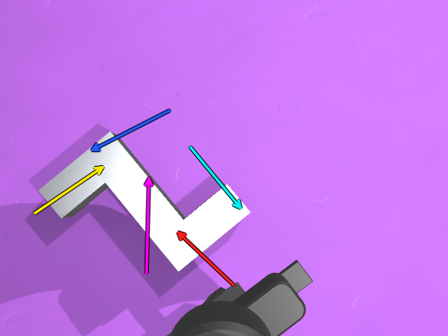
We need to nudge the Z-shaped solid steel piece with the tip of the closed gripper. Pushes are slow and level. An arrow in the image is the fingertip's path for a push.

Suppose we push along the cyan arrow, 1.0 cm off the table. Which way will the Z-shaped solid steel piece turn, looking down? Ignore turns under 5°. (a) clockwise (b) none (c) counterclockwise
a
